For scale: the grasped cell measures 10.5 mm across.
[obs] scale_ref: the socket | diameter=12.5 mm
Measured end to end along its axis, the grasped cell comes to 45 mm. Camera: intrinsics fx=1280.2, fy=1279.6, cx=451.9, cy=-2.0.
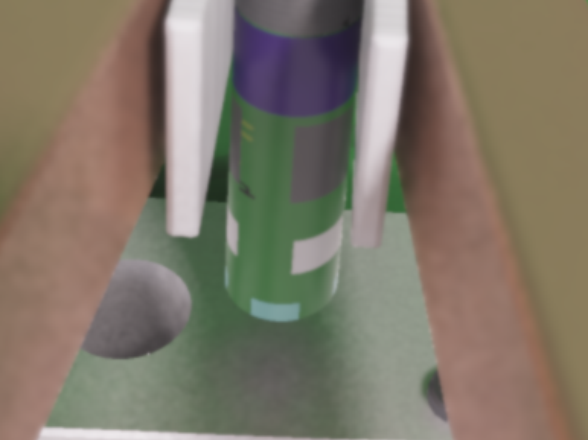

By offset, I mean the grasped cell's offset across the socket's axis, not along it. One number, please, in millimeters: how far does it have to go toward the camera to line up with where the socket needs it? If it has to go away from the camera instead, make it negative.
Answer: -3.3 mm

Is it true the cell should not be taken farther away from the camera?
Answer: No
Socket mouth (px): [126, 307]
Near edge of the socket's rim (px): [121, 359]

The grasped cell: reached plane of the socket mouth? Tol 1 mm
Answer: No
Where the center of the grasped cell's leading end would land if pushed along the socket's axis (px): [277, 331]

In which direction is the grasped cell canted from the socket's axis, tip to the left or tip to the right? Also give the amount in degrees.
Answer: Right, 1°

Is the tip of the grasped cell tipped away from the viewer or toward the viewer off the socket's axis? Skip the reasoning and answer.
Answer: Toward

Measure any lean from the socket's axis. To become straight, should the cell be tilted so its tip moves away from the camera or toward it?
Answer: It should be tilted so its tip moves away from the camera.
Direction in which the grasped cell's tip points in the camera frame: [-0.12, 0.83, 0.54]
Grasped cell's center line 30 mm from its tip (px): [298, 21]
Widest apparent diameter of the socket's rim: 131 px
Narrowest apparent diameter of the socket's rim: 98 px
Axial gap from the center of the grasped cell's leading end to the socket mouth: 7.3 mm

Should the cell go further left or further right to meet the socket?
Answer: left

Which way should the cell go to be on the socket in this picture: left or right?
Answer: left
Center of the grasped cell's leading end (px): [281, 281]
